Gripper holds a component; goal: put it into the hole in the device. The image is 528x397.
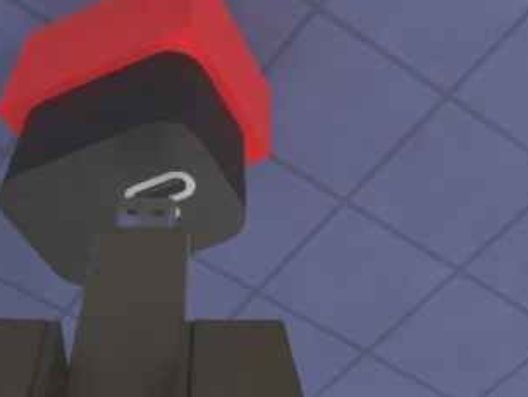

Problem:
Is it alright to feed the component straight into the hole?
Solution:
Not yet. Roll the component 26.8° counterclockwise, as seen from its tail end. Move the component 1.5 mm right and 1.5 mm away from the camera. Then guide it straight in.
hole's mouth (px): [159, 191]
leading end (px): [147, 202]
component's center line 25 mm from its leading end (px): [128, 352]
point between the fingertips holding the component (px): [125, 378]
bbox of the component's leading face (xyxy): [118, 195, 176, 209]
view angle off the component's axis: 43.5°
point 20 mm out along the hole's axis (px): [147, 299]
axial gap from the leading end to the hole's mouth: 4.1 mm
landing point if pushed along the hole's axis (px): [150, 183]
